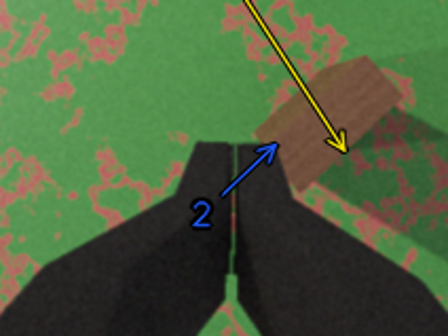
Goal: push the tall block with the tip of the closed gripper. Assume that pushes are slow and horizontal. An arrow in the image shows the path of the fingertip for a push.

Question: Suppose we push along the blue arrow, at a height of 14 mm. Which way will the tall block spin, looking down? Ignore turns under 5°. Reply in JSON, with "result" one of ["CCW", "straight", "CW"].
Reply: {"result": "straight"}
